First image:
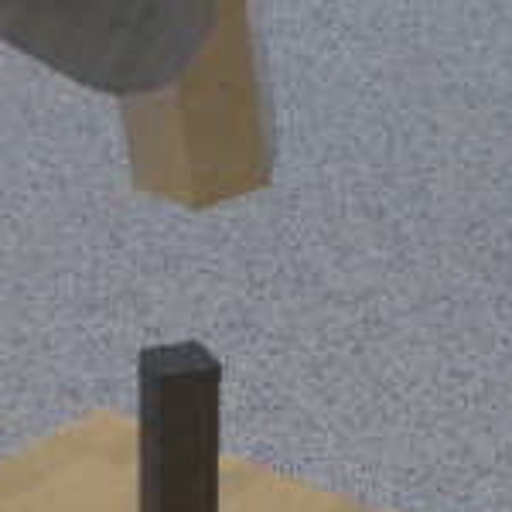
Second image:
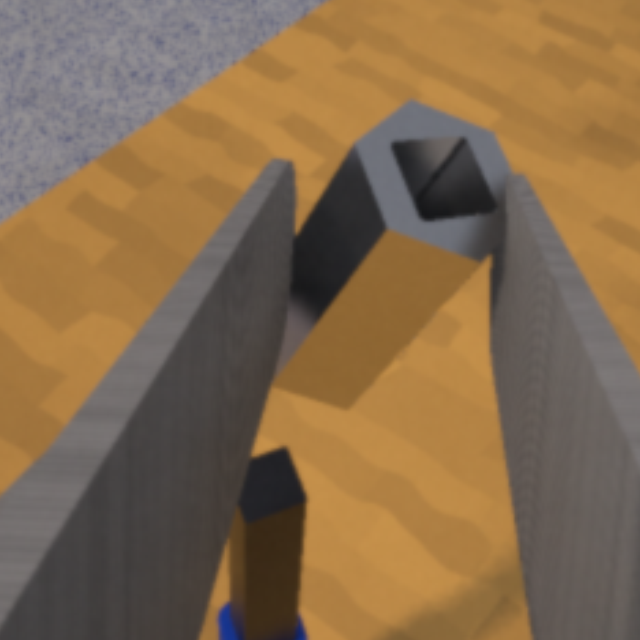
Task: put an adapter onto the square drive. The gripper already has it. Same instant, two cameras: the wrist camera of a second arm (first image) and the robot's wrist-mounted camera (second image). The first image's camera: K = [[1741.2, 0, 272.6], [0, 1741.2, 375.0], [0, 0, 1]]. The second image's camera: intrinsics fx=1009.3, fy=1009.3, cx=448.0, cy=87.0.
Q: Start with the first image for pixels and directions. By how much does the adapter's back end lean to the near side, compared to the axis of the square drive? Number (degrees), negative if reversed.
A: 17
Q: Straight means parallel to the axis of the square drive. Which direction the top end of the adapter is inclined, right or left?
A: It is inclined to the left.
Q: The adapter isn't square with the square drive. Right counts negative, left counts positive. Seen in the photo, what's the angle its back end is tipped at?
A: 9°
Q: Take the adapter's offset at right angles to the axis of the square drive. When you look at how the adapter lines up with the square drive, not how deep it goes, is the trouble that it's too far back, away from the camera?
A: No
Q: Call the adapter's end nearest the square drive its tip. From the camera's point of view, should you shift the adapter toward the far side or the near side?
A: The far side
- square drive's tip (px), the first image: x=179, y=357
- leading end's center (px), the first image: x=207, y=164
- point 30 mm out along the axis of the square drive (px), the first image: x=182, y=155
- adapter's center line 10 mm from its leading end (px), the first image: x=197, y=100
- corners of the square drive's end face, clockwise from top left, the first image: x=136, y=349, x=198, y=340, x=222, y=366, x=159, y=376
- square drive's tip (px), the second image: x=266, y=483
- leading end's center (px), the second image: x=322, y=336
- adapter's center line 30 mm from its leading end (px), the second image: x=414, y=216
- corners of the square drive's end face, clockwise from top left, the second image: x=225, y=466, x=286, y=444, x=308, y=500, x=245, y=525
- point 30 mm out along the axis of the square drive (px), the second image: x=269, y=363
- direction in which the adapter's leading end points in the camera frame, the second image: [-0.42, 0.61, 0.67]
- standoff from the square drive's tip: 31.0 mm
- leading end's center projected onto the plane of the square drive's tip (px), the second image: x=312, y=461
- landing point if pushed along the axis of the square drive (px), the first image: x=203, y=377
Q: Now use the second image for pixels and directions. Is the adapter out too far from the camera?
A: Yes
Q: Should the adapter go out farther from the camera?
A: No
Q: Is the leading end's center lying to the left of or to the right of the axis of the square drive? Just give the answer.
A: right
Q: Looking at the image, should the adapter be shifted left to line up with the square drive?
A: Yes
